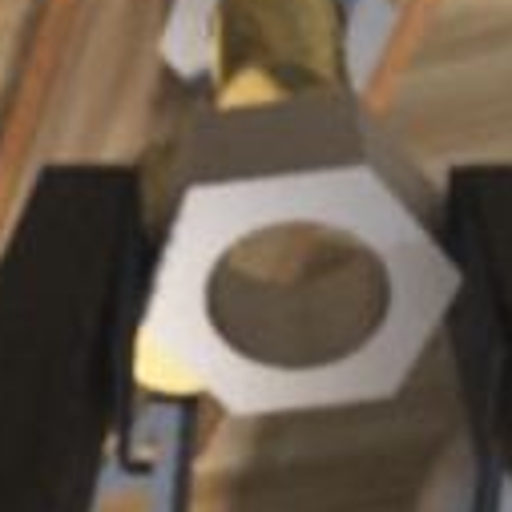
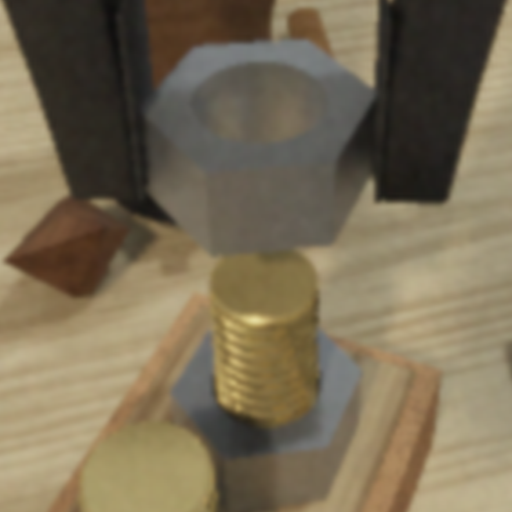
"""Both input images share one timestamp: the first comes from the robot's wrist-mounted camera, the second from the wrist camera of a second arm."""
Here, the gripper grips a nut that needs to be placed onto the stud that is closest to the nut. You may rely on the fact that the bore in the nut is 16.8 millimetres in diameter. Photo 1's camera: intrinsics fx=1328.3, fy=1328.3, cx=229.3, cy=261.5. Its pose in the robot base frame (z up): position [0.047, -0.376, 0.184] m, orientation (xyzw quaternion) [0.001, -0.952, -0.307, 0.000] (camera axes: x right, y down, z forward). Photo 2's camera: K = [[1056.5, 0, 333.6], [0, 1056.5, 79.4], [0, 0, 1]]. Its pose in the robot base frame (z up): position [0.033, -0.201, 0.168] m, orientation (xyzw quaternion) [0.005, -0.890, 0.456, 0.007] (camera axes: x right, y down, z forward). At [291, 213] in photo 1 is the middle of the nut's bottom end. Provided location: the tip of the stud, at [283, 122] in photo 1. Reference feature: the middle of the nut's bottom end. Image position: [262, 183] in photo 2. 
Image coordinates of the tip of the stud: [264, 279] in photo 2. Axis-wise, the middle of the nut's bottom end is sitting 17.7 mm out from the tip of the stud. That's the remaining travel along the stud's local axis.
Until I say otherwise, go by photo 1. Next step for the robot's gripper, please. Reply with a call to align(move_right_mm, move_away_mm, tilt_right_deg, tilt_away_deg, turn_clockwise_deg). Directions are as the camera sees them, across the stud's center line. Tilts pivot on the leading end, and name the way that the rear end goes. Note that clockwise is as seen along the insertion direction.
align(-0.2, 0.0, 0, 0, 0)
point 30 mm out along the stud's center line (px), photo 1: [294, 289]
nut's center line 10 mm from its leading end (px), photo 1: [295, 274]
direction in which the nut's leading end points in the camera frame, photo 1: [0.00, -0.58, 0.81]
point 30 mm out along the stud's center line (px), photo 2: [258, 109]
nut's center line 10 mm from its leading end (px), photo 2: [260, 123]
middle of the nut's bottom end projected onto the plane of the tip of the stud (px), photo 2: [265, 278]
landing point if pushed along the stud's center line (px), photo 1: [285, 122]
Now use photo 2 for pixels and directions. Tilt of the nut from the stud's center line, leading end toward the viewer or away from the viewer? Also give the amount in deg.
0 deg
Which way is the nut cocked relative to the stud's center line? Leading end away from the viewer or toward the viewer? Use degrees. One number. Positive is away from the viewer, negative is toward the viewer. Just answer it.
0
